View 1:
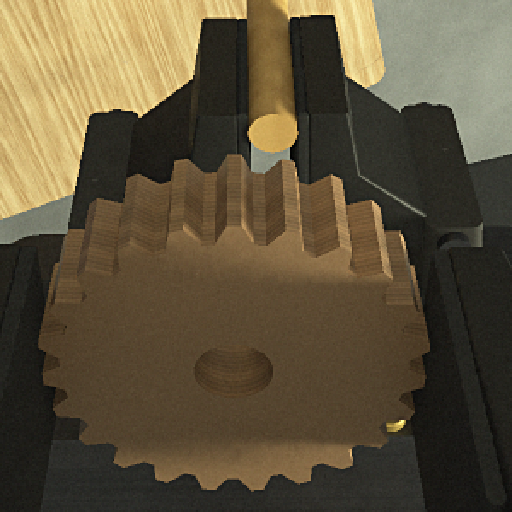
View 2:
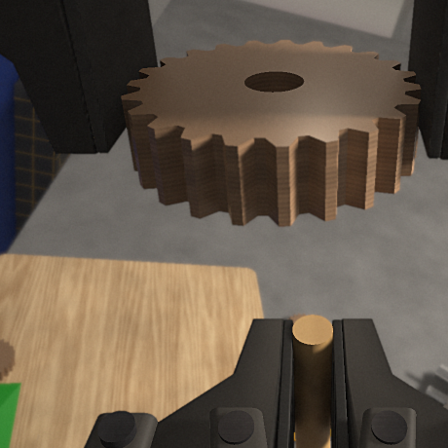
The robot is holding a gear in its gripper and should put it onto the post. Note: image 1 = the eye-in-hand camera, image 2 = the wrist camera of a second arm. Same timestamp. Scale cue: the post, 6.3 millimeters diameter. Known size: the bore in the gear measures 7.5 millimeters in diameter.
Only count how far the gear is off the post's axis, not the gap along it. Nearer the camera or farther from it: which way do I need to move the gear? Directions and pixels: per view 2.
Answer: Nearer the camera.

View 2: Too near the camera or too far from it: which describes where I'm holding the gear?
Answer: Too far from it.

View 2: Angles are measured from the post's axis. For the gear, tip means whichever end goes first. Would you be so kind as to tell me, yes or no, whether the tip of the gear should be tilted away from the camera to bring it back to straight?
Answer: Yes

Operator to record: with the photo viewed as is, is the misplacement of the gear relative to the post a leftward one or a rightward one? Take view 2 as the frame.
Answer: Leftward
